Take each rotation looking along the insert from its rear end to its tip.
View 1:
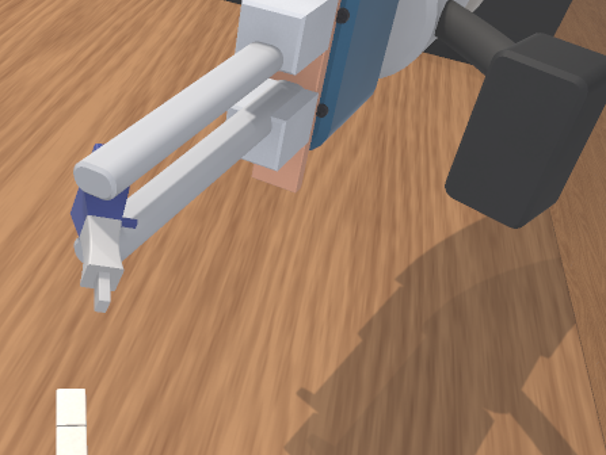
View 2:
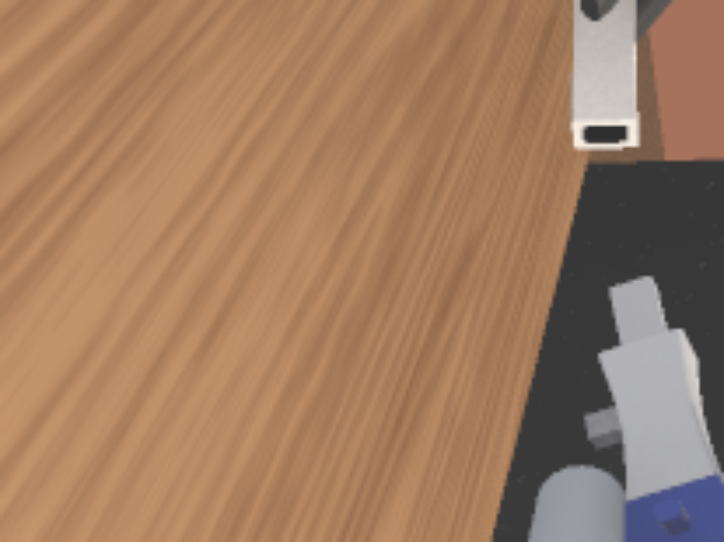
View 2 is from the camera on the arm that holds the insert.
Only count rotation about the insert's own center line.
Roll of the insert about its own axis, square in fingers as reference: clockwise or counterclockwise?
Counterclockwise
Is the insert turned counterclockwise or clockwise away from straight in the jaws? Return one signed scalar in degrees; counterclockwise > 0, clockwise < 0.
+13
